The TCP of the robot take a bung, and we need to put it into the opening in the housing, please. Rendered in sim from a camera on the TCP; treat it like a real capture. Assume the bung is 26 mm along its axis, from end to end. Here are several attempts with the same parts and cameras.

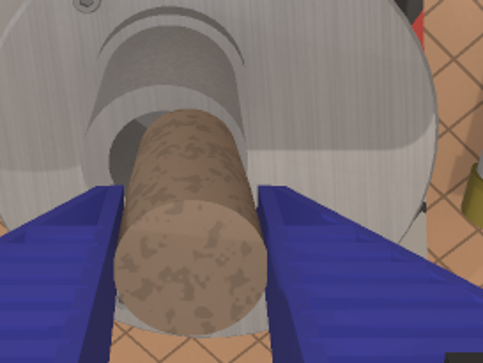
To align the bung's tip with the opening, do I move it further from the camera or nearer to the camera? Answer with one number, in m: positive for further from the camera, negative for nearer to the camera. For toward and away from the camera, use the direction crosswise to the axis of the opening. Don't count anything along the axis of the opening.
+0.003
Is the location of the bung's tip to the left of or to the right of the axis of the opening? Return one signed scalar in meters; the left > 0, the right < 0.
-0.003

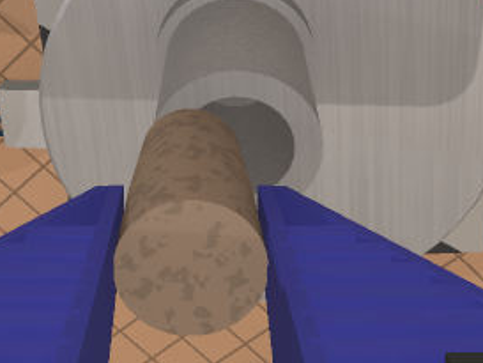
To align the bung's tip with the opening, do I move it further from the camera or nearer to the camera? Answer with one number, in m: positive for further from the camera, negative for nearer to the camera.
-0.001
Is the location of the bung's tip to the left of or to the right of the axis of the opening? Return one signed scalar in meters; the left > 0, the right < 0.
+0.007

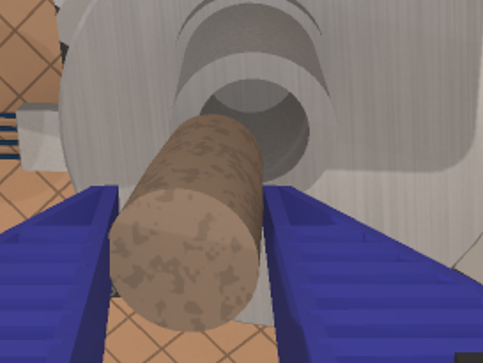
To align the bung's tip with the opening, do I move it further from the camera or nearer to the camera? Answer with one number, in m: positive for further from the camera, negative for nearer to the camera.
-0.002
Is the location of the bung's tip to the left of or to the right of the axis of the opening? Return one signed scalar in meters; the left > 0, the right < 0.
+0.006

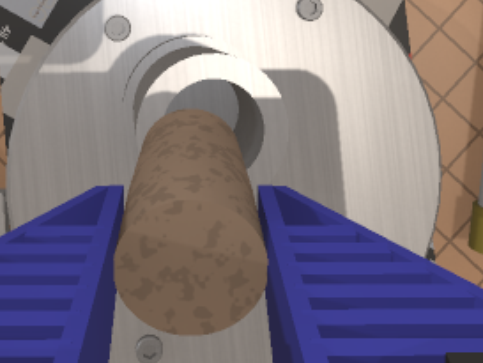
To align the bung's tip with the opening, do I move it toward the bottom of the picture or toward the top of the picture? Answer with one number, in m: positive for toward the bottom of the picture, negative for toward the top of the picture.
-0.001
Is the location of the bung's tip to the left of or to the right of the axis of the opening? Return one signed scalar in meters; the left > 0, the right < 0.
+0.005

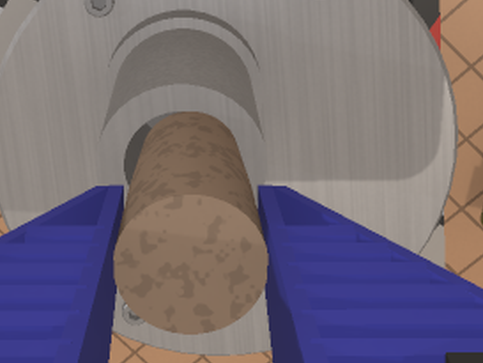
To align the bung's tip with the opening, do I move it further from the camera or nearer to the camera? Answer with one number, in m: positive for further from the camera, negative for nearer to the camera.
+0.001
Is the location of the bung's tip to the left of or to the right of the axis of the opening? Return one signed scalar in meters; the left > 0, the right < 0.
-0.001

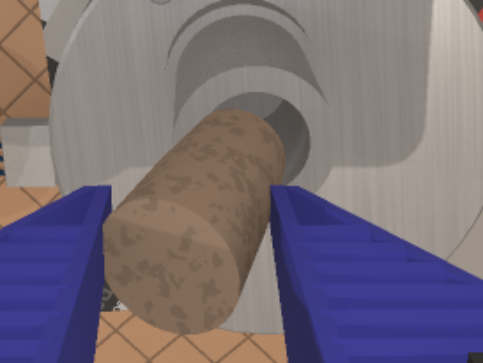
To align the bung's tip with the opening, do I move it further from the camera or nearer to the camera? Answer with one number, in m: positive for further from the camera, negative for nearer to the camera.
+0.002
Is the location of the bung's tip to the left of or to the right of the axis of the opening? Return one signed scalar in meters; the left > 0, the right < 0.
+0.003

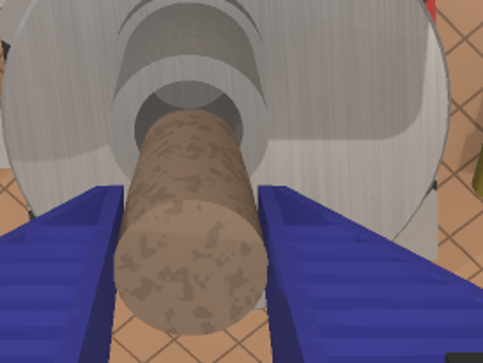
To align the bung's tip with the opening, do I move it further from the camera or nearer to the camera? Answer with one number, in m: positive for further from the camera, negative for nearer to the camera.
0.000
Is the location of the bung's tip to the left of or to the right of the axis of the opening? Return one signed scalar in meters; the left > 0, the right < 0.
0.000

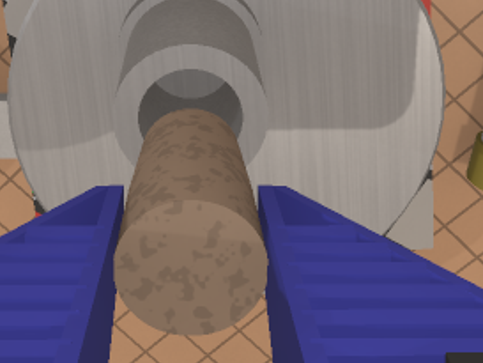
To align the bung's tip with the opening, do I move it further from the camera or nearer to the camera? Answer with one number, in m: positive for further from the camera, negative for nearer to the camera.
0.000
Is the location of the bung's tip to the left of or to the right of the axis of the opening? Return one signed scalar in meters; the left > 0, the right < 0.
0.000
